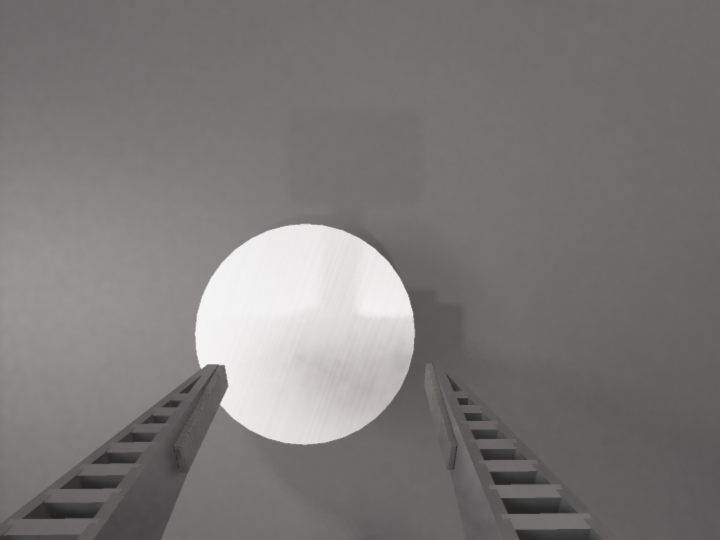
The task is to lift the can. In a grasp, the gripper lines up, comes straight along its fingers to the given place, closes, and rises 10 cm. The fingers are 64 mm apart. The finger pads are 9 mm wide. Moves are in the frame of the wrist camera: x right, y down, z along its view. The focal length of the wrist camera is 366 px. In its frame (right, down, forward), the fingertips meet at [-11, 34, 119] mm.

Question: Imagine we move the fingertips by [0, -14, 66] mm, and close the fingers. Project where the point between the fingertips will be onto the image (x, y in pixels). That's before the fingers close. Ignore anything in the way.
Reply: [338, 308]

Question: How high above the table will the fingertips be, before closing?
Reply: -7 mm

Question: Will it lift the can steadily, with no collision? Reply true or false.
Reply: false

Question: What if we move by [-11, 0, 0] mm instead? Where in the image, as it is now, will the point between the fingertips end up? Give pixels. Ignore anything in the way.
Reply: [292, 374]

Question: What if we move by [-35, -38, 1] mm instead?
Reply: [220, 256]

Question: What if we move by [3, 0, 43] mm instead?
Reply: [341, 346]
